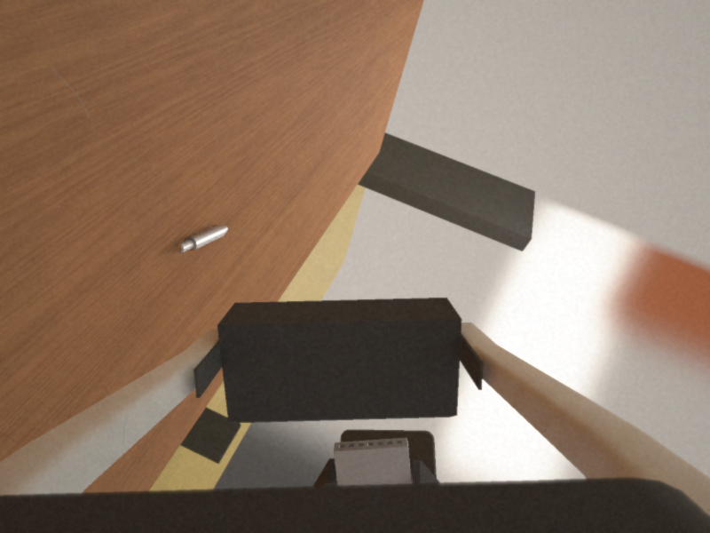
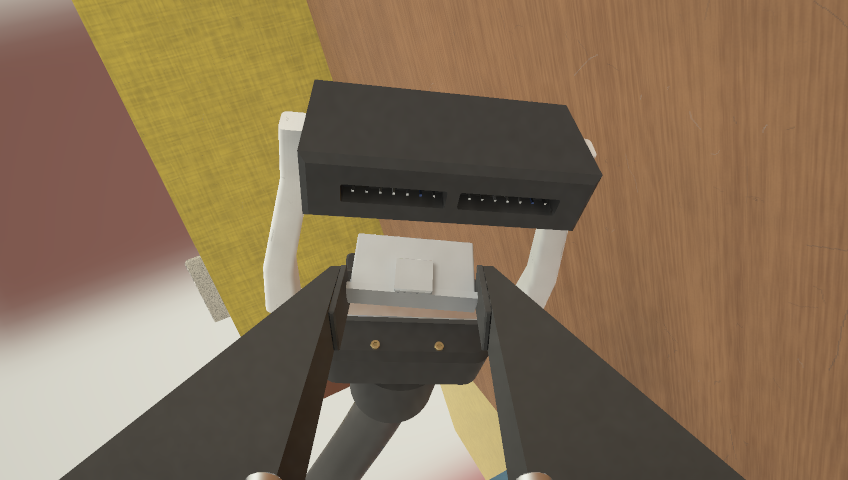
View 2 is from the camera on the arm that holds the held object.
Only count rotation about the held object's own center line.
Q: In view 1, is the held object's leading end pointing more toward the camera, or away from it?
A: toward
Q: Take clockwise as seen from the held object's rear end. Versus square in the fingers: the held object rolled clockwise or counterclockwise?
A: clockwise
